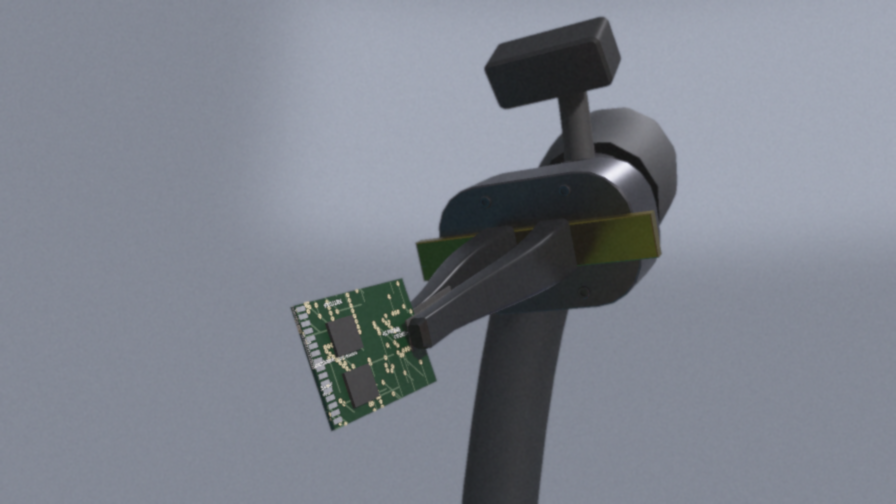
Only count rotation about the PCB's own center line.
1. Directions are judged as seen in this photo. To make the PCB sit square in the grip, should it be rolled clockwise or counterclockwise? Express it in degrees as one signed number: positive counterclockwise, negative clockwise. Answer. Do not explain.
-12
